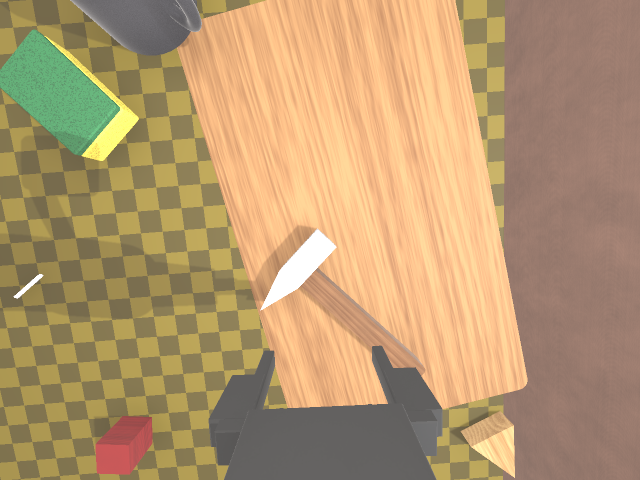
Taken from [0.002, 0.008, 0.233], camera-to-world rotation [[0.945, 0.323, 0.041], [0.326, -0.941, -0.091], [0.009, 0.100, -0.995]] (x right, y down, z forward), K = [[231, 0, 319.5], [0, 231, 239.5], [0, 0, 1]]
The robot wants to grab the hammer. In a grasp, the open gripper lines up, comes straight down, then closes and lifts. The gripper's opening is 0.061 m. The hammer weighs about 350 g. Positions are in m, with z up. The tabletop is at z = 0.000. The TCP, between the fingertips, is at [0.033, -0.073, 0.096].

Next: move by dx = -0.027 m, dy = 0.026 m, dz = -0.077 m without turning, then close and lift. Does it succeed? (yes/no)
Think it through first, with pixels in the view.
Open fingertips: [271, 274] and [336, 272]
Their height above the table: 0.019 m
Way in: clear.
The fingers overlap it by 0.005 m from their tips.
Width at the pads: 0.037 m
Once gripped, the pads press on it about 10° from head-on.
Weight: about 350 g
Center of mass: [306, 271], 0.011 m horizontally from the middle of where it's gripped
The pads can hold that.
Answer: yes
